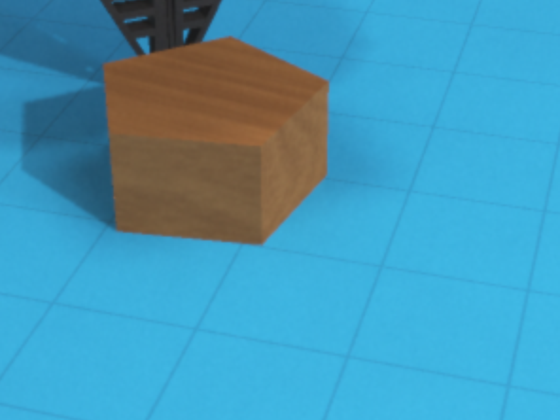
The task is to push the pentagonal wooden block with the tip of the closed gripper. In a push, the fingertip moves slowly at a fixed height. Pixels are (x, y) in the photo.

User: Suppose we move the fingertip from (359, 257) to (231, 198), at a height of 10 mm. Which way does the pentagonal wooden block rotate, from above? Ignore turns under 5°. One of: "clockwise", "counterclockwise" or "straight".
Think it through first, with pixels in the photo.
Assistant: In the photo, it goes mostly left.
The center of mass is at (208, 138). Projected to the push's height, it's at (208, 148).
The push's line passes below the center of mass.
Pushing left, below the center of mass, turns it clockwise.
Answer: clockwise
